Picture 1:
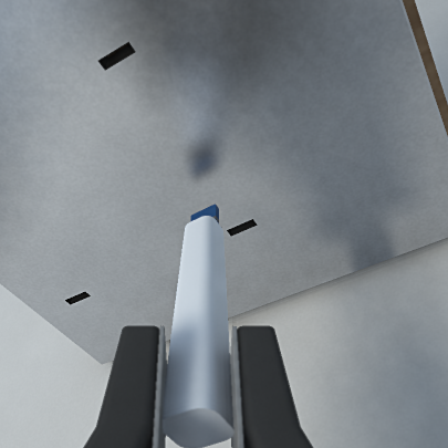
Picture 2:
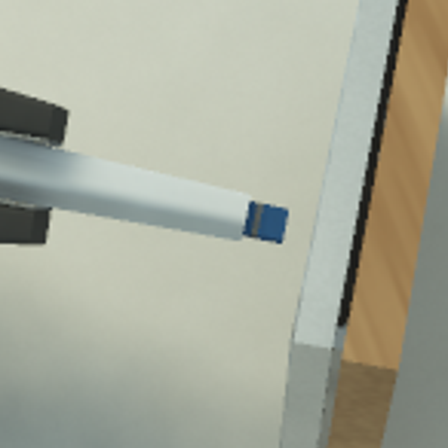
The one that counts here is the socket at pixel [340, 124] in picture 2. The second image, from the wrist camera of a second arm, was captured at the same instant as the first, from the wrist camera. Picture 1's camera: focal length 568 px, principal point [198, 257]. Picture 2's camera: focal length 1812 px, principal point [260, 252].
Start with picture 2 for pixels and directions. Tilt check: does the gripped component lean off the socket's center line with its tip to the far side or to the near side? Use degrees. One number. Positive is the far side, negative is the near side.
4
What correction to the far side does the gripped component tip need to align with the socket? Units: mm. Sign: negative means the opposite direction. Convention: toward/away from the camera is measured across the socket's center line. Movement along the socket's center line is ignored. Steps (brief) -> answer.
Picture 2: tip at [285, 226], socket at [340, 124]
Picture 1: tip at [205, 211], socket at [116, 56]
Let g be the gap along the axis, d the offset away from picture 2's camera, and s the offset downward in picture 2
s ≈ 17.3 mm
In picture 2 it looks 5.9 mm out along the axis: 1.0 g - 0.03 d = 5.9
In picture 1 it looks 25.5 mm out along the axis: 0.45 g + 0.86 d - 0.24 s = 25.5
Solving: g = 6.8 mm, d = 30.9 mm
Final answer: -30.9
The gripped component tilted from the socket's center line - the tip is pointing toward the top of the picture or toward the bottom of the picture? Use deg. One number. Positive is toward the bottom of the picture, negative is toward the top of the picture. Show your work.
Tip at [285, 226]
30 mm back along its center line: [107, 189]
If it were straight, that would be at [108, 195]
The difference has a component of 6.1 px toward the top of the picture
At about 6.0 px/mm, that's 6.1 / 6.0 = 1.0 mm
Its back end leans asin(1.0 / 30) = 2° that way, so its tip points toward the bottom of the picture
Final answer: 2
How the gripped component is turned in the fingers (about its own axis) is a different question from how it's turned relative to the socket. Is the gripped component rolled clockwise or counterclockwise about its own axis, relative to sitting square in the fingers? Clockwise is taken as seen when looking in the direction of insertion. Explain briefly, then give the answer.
Across its tip, its midline runs from [282, 242] to [288, 211]
Square in the fingers, that would run from [281, 244] to [289, 208]
So it's rolled about 32° counterclockwise
Final answer: counterclockwise
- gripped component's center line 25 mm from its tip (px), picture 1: [201, 293]
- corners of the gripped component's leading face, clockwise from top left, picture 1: [191, 215], [215, 203], [219, 207], [194, 219]
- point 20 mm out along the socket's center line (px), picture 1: [103, 114]
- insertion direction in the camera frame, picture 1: [0.00, -0.71, 0.70]
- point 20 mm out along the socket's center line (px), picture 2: [207, 101]
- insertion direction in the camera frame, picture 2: [0.98, 0.18, -0.06]
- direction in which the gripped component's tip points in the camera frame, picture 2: [0.98, 0.21, 0.01]
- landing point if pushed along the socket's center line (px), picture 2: [327, 233]
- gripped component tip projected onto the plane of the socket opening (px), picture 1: [204, 191]
